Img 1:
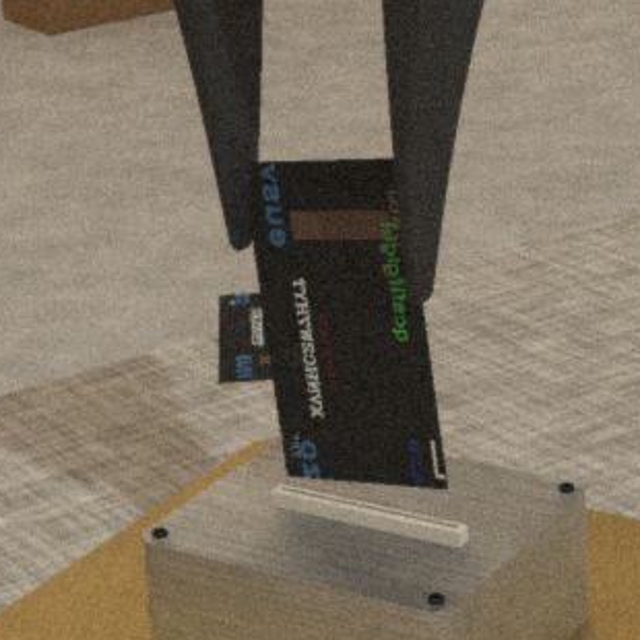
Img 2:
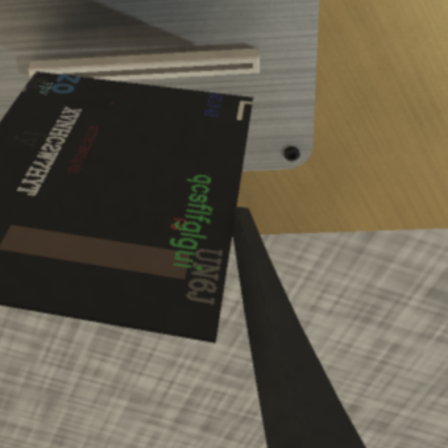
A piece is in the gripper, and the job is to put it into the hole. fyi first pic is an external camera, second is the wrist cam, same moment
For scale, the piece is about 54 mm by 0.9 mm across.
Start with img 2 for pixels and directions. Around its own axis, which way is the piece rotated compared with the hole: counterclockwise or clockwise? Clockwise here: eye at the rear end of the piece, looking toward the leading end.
Clockwise
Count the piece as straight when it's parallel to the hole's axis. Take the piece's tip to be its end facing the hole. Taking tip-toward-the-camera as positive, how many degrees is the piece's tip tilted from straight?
-5 degrees
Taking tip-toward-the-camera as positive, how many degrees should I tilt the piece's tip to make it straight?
5 degrees
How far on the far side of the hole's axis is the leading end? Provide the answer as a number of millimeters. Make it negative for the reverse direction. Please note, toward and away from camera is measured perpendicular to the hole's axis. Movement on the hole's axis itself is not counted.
0
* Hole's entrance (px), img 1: [366, 506]
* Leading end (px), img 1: [365, 482]
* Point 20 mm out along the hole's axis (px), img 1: [362, 437]
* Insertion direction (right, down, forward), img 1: [0.06, 0.95, 0.30]
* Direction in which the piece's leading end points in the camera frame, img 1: [0.14, 0.98, 0.13]
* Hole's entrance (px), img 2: [142, 71]
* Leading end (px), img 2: [141, 85]
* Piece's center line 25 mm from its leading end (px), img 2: [121, 132]
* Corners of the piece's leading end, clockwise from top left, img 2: [41, 71], [247, 96], [247, 99], [41, 74]
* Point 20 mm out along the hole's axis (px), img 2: [141, 114]
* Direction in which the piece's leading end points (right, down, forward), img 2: [0.23, -0.45, 0.86]
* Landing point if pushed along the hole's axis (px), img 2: [142, 71]
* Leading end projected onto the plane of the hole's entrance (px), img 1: [366, 506]
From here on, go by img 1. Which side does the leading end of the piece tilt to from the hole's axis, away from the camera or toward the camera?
Toward
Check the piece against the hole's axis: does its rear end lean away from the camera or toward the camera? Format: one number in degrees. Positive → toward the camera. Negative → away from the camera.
-10
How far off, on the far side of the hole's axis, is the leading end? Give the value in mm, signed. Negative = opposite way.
0
